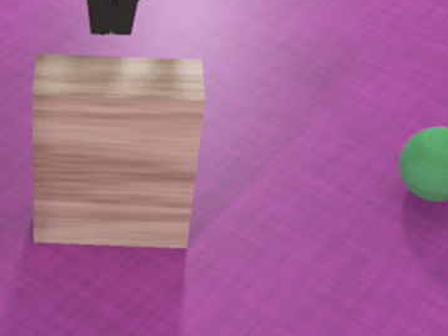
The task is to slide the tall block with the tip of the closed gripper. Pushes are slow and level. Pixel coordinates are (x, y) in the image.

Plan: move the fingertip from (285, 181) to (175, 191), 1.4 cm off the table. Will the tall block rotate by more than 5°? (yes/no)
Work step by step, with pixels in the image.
In the image, it goes mostly left.
The center of mass is at (114, 154). Projected to the push's height, it's at (111, 198).
The push's line passes through the center of mass.
Pushing left, through the center of mass, slides it with almost no turn.
Answer: no
